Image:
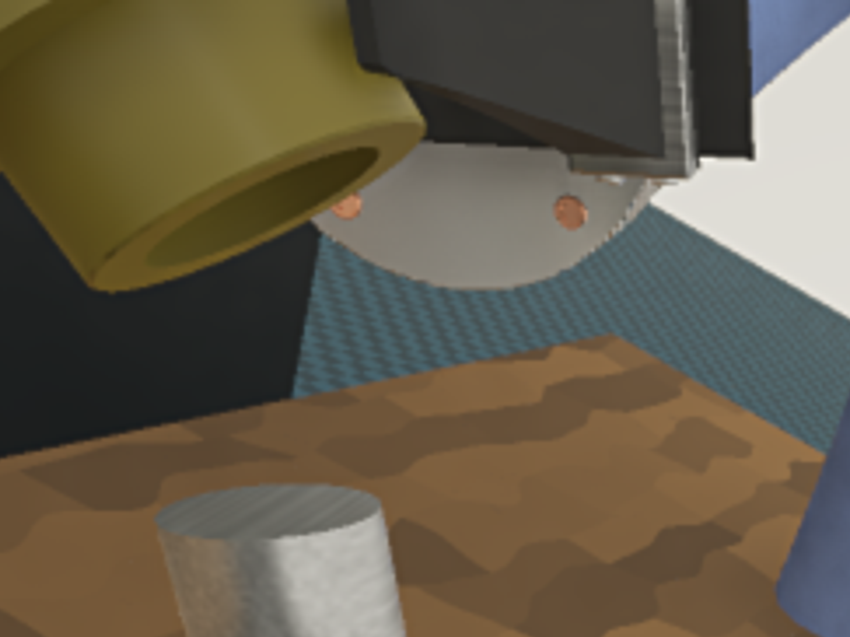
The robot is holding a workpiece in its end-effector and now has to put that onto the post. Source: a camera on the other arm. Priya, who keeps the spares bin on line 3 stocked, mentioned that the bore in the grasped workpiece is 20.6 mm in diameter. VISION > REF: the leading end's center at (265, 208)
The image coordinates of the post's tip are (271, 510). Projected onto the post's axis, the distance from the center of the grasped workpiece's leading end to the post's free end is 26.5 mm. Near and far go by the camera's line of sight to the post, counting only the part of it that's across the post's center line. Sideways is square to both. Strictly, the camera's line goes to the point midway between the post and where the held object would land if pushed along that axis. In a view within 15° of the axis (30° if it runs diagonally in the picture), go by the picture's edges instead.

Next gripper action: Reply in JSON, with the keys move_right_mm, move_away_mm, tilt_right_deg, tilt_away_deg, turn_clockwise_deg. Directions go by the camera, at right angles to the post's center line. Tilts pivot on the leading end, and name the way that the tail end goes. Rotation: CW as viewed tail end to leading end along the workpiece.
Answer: {"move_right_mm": -4.7, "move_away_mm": 8.3, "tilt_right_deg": 24, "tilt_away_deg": -15, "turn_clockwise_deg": 0}

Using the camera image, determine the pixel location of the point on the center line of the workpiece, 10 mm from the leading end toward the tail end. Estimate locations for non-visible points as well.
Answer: (178, 78)

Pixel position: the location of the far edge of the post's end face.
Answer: (267, 485)

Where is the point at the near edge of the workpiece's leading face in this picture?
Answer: (240, 177)

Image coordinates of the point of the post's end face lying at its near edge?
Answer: (275, 538)

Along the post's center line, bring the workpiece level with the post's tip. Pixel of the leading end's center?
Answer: (333, 530)
